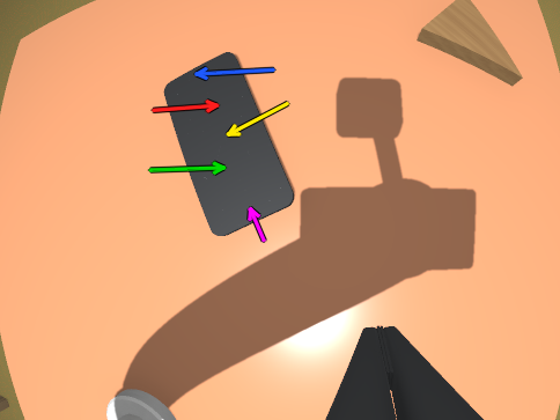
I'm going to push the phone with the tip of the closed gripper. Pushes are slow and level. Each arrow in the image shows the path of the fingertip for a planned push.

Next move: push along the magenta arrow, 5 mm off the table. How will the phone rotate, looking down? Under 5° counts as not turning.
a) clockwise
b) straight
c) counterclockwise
b
